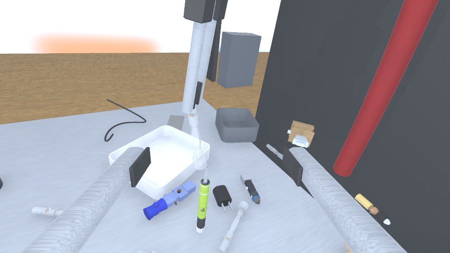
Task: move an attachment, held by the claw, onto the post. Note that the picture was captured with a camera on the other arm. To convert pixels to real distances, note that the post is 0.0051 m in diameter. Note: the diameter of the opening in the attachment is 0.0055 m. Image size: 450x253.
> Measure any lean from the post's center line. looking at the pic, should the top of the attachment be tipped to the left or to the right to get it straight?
right
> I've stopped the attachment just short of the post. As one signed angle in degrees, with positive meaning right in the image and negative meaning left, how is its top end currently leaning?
-10°
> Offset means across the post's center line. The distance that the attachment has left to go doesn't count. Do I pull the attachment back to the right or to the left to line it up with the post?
right
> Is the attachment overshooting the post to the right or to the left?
left
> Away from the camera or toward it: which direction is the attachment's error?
Toward the camera.
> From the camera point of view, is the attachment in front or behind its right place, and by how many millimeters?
In front, 4 mm
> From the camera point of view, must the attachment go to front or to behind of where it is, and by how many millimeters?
To behind, 4 mm
